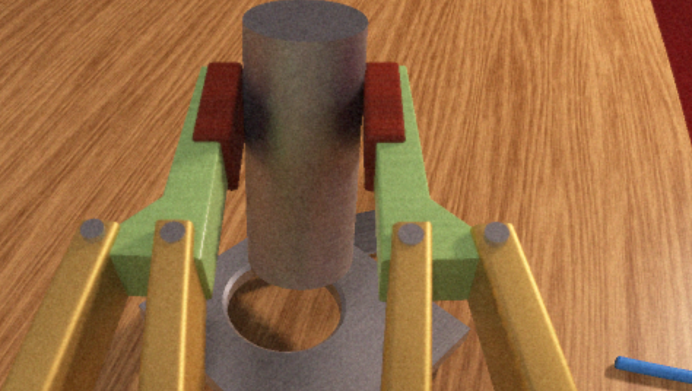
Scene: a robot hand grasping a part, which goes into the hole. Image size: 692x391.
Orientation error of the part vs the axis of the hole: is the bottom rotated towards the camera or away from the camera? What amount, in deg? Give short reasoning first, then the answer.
If it were straight, the part would be seen about 42° from end-on
It's seen about 51° from end-on
Its top leans 51 - 42 = 9° away from the camera, so its bottom points towards the camera
Final answer: 9 degrees towards

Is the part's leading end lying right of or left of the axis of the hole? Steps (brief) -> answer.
Bottom at (300, 255), hole at (284, 301)
Gap along the axis ≈ 22.6 mm
Pushed straight in, it lands at (295, 308)
Its miss has a component of 11.7 px right
Scale that way ≈ 3.57 px/mm
Offset = 11.7 / 3.57 = 3.3 mm
Final answer: Right

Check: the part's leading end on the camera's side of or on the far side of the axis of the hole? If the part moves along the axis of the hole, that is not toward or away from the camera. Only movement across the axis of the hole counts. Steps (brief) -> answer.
Bottom at (300, 255), hole at (284, 301)
Gap along the axis ≈ 22.6 mm
Pushed straight in, it lands at (295, 308)
Its miss has a component of 5.6 px towards the camera
Scale that way ≈ 2.77 px/mm
Offset = 5.6 / 2.77 = 2.0 mm
Final answer: Camera's side
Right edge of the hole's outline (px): (342, 306)
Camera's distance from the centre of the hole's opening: 20.2 cm
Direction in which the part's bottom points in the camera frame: [-0.05, 0.90, 0.44]
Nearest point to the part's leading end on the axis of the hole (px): (288, 248)
